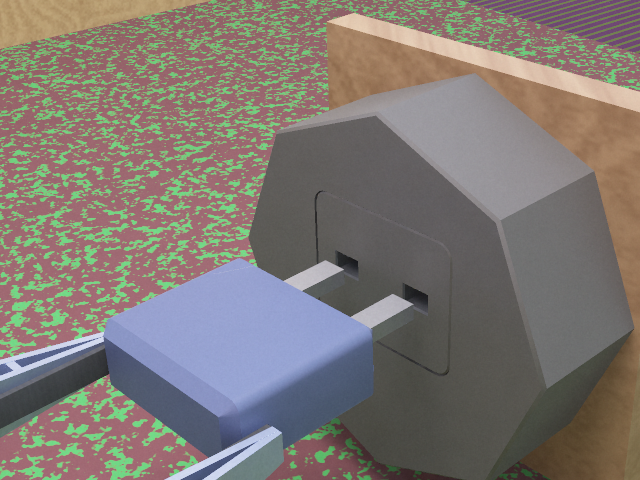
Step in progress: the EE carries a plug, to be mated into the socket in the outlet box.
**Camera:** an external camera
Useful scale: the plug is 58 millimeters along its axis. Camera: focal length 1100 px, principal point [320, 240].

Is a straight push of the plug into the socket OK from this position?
Yes. It's lined up and straight, so slide it straight in.

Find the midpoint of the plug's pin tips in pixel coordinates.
[369, 288]

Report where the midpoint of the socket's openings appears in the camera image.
[379, 281]

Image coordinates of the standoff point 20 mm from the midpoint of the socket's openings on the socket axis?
[316, 315]

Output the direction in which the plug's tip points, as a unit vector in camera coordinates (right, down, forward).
[0.73, -0.35, 0.58]

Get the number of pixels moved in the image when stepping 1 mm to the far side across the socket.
2.7

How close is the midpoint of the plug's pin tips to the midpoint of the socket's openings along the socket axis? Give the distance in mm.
3.5 mm

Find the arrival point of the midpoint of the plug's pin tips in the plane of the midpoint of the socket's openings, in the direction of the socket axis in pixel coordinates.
[380, 282]
